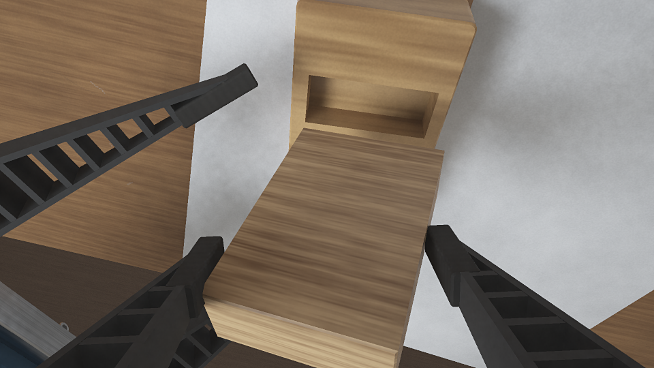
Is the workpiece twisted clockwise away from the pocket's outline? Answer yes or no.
No
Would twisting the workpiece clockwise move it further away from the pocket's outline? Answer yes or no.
No
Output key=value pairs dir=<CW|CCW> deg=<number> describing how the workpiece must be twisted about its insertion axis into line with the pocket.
dir=CW deg=8.9
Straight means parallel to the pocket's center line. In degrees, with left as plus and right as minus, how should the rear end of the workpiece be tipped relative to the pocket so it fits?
-13.5°
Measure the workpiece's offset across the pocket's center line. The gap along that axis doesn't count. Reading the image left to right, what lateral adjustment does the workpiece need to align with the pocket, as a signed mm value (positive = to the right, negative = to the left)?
-1.2 mm
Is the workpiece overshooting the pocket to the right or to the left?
right
